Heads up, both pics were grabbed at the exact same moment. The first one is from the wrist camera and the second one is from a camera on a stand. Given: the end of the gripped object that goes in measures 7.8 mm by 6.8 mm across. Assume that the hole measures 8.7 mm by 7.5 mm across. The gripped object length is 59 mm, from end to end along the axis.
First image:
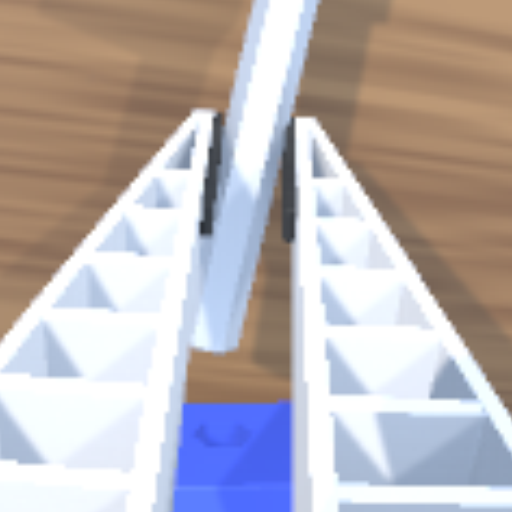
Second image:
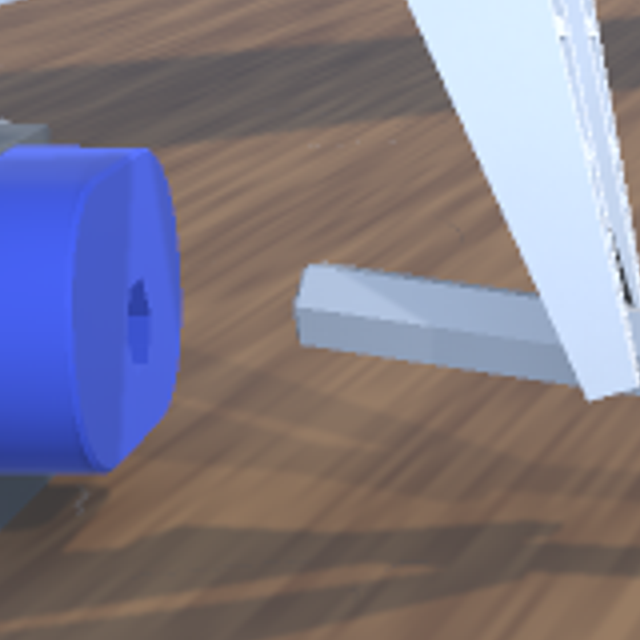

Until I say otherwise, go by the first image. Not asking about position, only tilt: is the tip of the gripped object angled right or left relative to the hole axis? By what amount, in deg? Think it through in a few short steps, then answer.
Tip at (207, 344)
30 mm back along its center line: (258, 118)
If it were straight, that would be at (212, 115)
The difference has a component of 46.6 px right
At about 8.1 px/mm, that's 46.6 / 8.1 = 5.8 mm
Its tail end leans asin(5.8 / 30) = 11° that way, so its tip points left
=> 11° left
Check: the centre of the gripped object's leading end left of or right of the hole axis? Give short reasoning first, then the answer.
Tip at (207, 344), hole at (222, 433)
Gap along the axis ≈ 14.0 mm
Pushed straight in, it lands at (206, 440)
Its miss has a component of 16.4 px left
Scale that way ≈ 7.35 px/mm
Offset = 16.4 / 7.35 = 2.2 mm
=> left
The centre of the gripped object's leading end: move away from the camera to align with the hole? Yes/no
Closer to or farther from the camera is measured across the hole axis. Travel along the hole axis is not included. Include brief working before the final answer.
The first image: tip at (207, 344), hole at (222, 433)
The second image: tip at (307, 302), hole at (138, 326)
Let g be the gap along the axis, d the offset away from the first image's camera, and s the offset to the right in the first image
s ≈ -2.2 mm
In the first image it looks 11.5 mm out along the axis: 0.88 g + 0.47 d = 11.5
In the second image it looks -2.1 mm across the axis (down is positive): 0.99 d + 0.13 s = -2.1
Solving: g = 14.0 mm, d = -1.8 mm
=> yes
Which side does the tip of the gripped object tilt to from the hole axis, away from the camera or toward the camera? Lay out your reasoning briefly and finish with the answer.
If it were straight, the gripped object would be seen about 67° from end-on
It's seen about 74° from end-on
Its tail end leans 74 - 67 = 7° away from the camera, so its tip points toward the camera
=> toward
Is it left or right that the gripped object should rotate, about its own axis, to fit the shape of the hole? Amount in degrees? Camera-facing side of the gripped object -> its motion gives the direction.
7° right
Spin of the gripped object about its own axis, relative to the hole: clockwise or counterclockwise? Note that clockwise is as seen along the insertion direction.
clockwise
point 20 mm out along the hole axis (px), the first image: (225, 297)
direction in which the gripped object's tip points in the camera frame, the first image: [-0.23, 0.97, 0.12]
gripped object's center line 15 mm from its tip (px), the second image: (474, 327)
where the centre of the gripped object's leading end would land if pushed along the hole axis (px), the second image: (144, 301)
